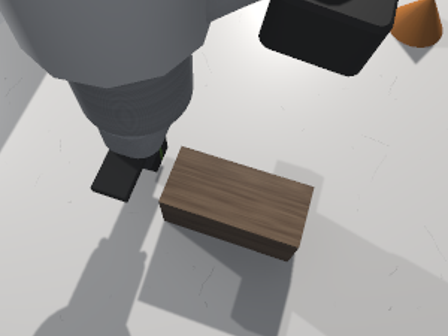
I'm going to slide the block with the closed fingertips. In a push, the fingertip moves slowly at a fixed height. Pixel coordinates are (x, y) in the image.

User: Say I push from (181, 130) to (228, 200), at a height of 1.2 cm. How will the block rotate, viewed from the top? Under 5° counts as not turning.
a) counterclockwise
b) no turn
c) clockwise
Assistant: a
